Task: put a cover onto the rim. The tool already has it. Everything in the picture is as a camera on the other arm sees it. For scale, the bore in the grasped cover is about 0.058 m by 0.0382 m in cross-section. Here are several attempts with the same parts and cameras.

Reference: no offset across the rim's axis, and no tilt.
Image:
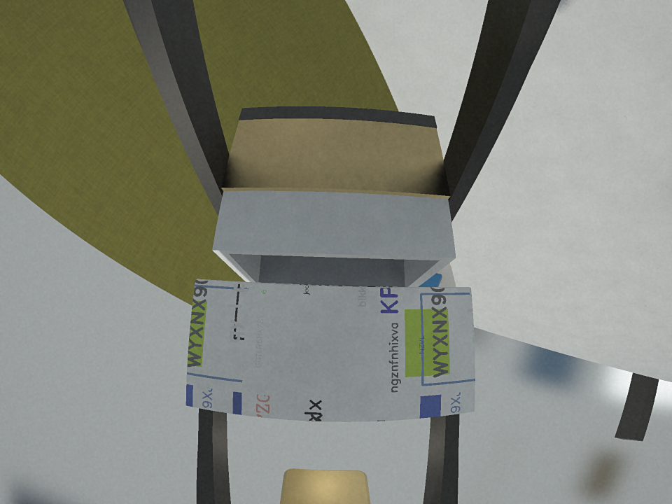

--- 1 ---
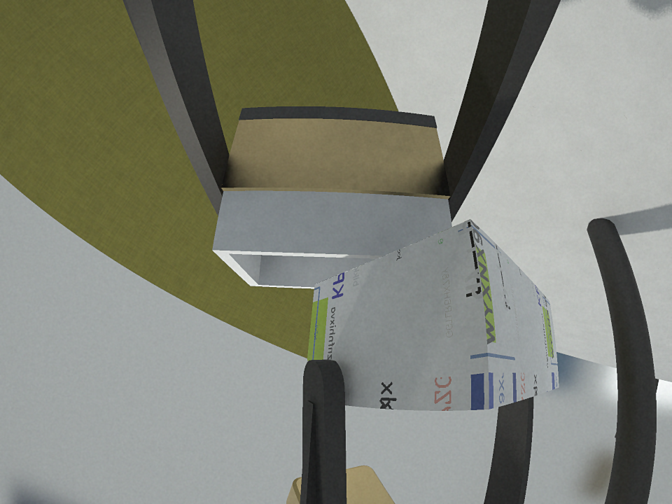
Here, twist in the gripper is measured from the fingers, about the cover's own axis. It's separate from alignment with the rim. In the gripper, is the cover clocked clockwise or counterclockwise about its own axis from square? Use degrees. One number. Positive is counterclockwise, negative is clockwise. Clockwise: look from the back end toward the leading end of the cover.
-14
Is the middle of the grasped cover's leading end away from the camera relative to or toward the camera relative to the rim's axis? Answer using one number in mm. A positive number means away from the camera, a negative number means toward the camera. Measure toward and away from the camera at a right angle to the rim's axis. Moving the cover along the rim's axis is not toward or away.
0
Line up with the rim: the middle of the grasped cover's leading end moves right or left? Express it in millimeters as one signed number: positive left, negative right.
+33
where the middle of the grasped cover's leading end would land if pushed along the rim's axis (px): (451, 270)
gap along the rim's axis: 7 mm

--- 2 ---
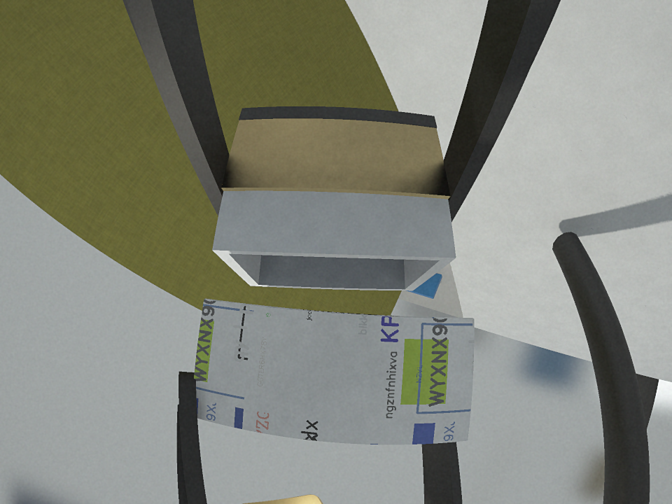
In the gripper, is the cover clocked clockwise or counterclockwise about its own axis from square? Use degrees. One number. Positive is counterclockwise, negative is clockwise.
+30
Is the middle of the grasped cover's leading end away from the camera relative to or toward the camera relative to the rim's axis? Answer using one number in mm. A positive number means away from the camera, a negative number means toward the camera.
+2
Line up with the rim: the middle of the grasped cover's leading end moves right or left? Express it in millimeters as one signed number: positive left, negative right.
+2
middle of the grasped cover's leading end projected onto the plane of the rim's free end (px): (339, 277)
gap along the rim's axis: 13 mm

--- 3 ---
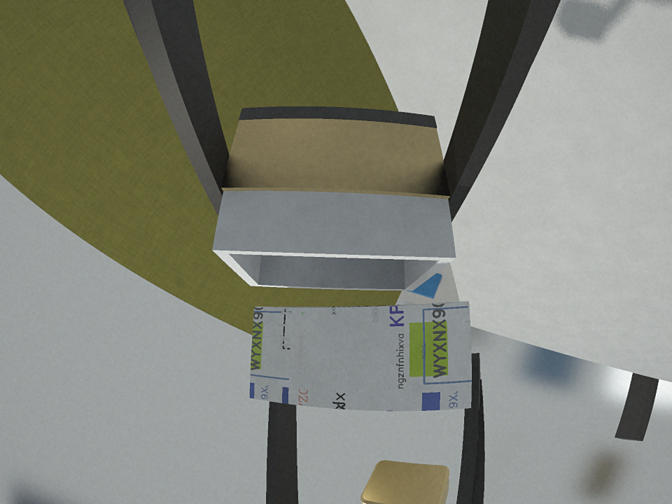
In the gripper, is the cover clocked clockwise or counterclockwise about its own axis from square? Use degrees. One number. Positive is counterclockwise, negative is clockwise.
-15
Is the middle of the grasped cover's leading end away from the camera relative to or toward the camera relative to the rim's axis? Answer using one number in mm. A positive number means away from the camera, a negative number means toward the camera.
+19
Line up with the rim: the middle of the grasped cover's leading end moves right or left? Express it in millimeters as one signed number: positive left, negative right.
+10
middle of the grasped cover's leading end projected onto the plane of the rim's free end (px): (366, 289)
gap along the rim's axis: 9 mm

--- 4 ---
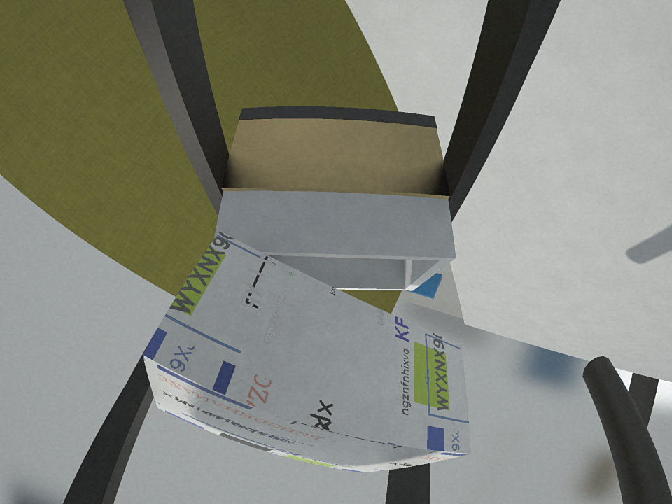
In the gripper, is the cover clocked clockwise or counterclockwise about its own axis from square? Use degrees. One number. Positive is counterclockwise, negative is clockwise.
0
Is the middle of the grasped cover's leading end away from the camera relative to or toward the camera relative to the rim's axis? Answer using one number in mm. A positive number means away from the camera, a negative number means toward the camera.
-4
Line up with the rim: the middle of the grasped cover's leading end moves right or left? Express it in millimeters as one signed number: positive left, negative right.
-4
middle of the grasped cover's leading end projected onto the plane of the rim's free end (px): (318, 271)
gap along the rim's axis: 18 mm

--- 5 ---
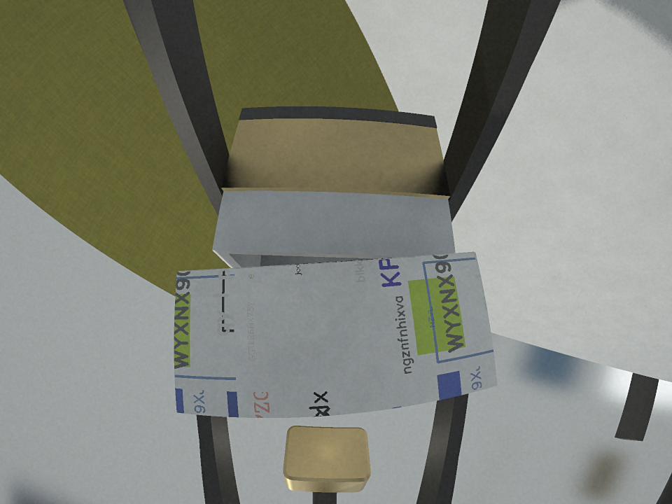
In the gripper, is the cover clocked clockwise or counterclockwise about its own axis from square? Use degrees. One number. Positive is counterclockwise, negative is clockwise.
0
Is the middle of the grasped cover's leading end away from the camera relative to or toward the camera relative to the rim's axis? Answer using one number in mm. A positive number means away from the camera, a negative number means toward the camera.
-7
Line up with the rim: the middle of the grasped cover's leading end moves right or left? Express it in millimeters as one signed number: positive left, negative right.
-1
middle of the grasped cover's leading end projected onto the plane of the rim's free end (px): (328, 268)
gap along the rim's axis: 5 mm

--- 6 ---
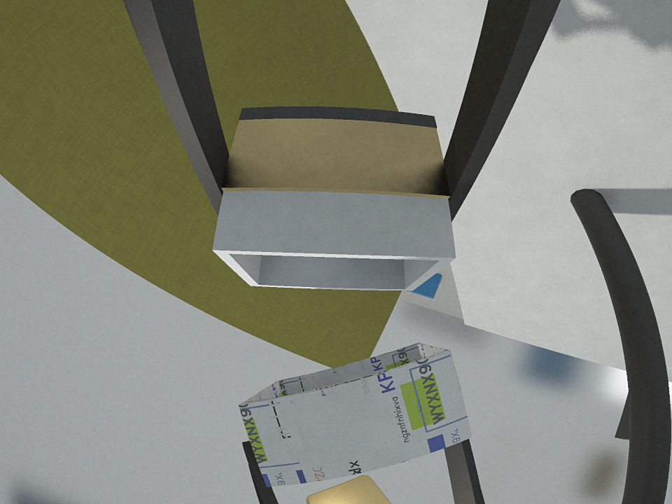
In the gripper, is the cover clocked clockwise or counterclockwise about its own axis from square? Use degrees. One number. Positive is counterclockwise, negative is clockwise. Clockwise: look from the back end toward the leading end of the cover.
+25
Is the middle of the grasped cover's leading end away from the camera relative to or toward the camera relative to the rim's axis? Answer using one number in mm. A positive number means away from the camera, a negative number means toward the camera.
+21
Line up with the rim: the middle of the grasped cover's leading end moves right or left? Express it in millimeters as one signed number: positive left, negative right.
+4
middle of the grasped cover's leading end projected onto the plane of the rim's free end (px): (346, 290)
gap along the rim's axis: 28 mm

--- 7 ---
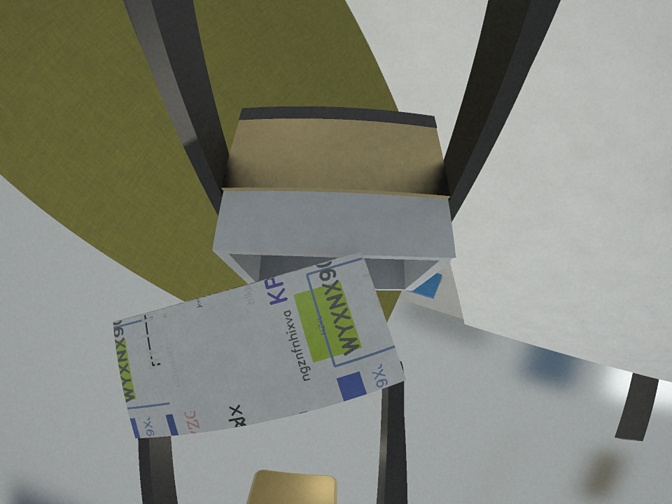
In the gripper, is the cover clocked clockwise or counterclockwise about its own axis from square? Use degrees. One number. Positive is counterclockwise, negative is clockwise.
-2
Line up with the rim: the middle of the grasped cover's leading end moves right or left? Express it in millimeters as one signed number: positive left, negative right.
-23
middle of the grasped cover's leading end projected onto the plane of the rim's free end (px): (251, 271)
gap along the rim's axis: 10 mm
